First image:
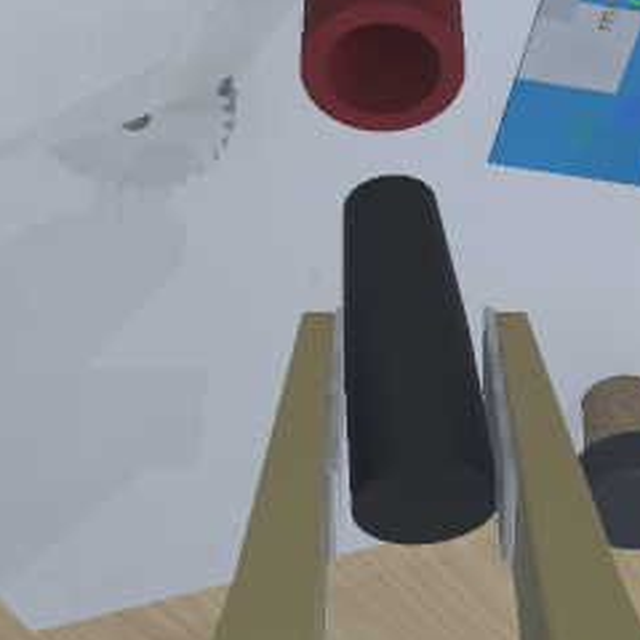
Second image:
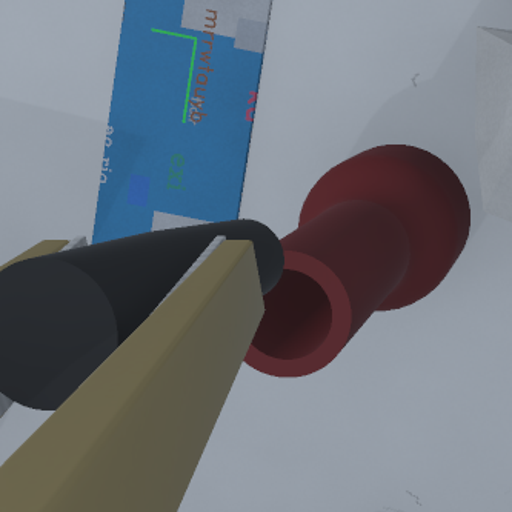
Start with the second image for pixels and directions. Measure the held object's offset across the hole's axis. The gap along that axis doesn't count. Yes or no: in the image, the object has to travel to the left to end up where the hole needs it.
No

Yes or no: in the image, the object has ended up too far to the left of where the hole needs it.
Yes

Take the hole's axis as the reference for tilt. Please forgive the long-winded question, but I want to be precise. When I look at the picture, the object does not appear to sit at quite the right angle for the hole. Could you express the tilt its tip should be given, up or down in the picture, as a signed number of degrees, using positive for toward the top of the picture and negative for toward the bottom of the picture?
+4.1°

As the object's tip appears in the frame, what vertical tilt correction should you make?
Tip tilted up

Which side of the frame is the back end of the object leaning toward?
Left

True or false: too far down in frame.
False

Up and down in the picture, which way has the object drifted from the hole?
Up
